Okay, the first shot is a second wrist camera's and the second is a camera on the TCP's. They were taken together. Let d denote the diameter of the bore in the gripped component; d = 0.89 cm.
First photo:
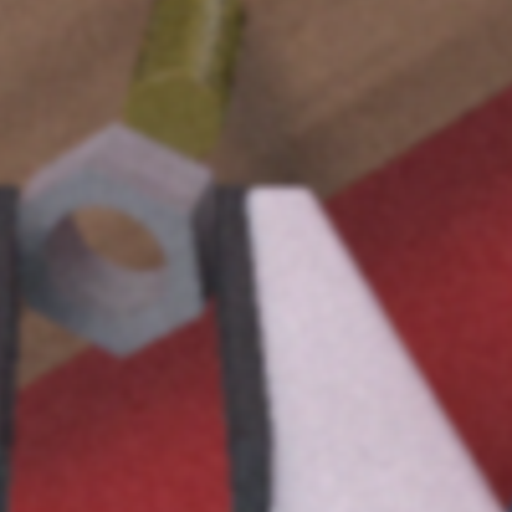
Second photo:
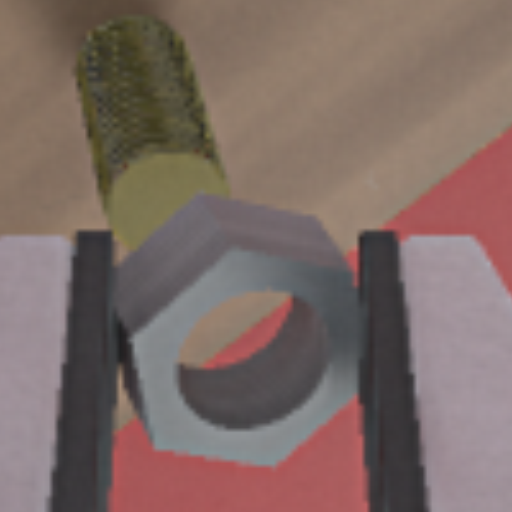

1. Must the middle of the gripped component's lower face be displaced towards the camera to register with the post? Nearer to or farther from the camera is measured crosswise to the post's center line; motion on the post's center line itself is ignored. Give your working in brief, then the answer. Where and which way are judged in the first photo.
The first photo: leading end at (133, 216), post at (172, 121)
The second photo: leading end at (218, 300), post at (168, 205)
Let g be the gap along the axis, d the offset away from the first photo's camera, and s the offset to the right in the first photo
s ≈ -1.1 mm
In the first photo it looks 7.2 mm out along the axis: 0.46 g + 0.89 d + 0.01 s = 7.2
In the second photo it looks 5.9 mm out along the axis: 0.49 g - 0.8 d - 0.35 s = 5.9
Solving: g = 13.3 mm, d = 1.2 mm
Answer: yes

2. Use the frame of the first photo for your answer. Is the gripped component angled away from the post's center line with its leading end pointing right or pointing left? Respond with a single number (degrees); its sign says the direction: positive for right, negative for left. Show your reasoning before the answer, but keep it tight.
Leading end at (133, 216)
10 mm back along its center line: (91, 287)
If it were straight, that would be at (114, 290)
The difference has a component of 23.0 px left
At about 15.03 px/mm, that's 23.0 / 15.03 = 1.5 mm
Its back end leans asin(1.5 / 10) = 9° that way, so its leading end points right
Answer: 9

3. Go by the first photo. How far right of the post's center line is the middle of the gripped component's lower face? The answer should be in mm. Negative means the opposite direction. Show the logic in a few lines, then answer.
Leading end at (133, 216), post at (172, 121)
Gap along the axis ≈ 13.2 mm
Pushed straight on, it lands at (155, 130)
Its miss has a component of 14.3 px left
Scale that way ≈ 13.24 px/mm
Offset = 14.3 / 13.24 = 1.1 mm
Answer: -1.1
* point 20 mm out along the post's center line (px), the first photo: (140, 255)
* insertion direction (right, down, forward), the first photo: [0.08, -0.57, 0.82]
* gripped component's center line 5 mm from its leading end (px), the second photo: (244, 344)
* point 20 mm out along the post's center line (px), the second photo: (211, 378)
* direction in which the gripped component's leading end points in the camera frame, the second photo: [-0.34, -0.55, 0.76]
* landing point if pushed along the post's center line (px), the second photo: (189, 191)

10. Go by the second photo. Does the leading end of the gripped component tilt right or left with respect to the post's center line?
left

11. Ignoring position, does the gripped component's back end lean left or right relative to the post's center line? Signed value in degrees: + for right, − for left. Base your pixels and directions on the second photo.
9
